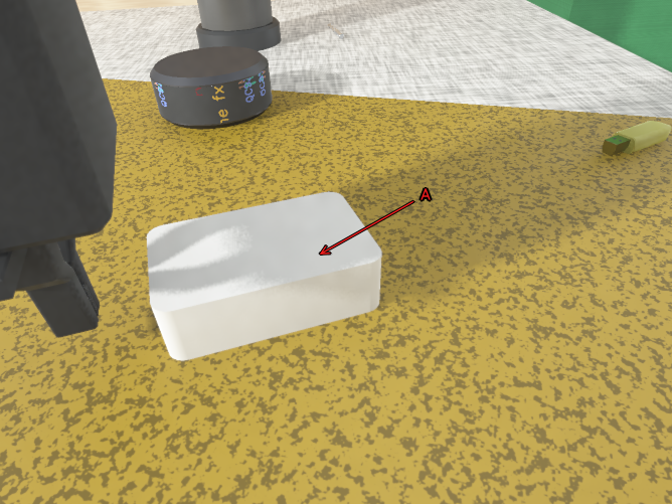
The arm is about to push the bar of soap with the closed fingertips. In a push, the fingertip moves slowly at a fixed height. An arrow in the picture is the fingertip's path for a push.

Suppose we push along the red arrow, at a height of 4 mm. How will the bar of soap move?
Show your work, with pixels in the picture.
The push goes from (413, 201) to (320, 253).
In the picture, it goes mostly left.
The center of mass is at (263, 267). Projected to the push's height, it's at (265, 282).
The push's line passes through the center of mass.
Pushing left, through the center of mass, slides it with almost no turn.
Answer: It slides along with almost no turn.
